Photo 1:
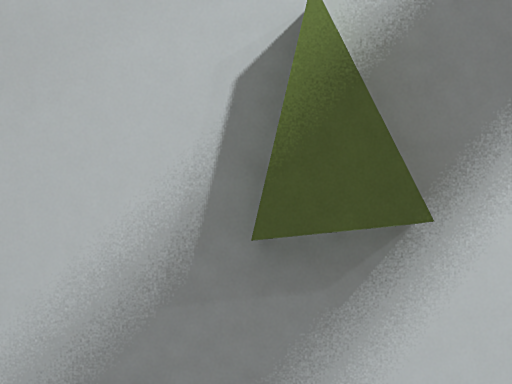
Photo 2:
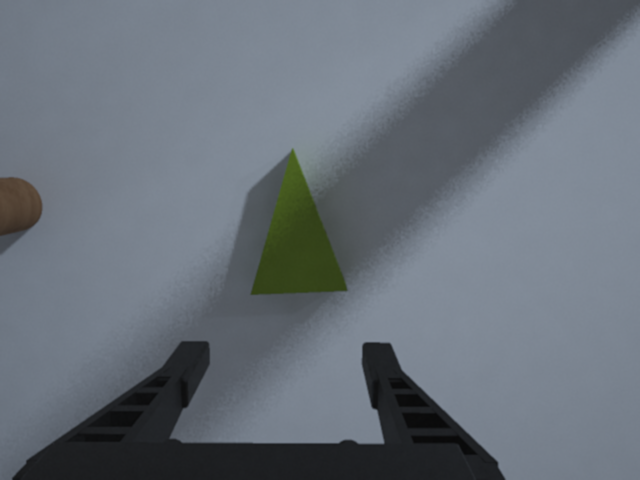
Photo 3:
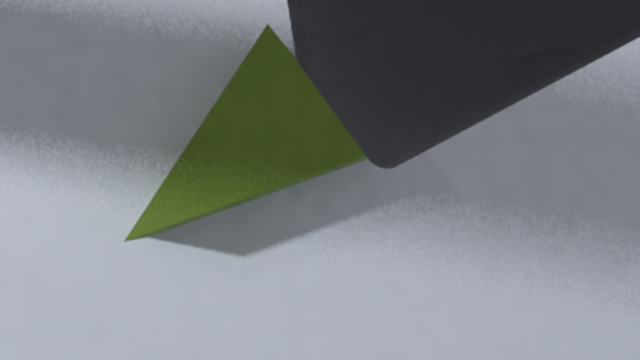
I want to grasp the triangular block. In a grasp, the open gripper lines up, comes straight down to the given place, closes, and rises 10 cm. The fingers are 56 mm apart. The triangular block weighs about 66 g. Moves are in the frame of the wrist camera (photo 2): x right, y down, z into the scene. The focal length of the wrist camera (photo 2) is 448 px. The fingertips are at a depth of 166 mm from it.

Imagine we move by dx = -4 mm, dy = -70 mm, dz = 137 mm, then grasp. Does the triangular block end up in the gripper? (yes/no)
yes

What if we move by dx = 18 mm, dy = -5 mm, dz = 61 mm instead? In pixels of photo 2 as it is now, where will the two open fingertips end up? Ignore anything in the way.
[274, 312] and [385, 313]

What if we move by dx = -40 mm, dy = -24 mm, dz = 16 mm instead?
[122, 283] and [260, 284]

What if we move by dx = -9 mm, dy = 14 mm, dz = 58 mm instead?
[219, 351] and [332, 351]

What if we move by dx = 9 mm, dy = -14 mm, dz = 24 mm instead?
[245, 306] and [378, 307]
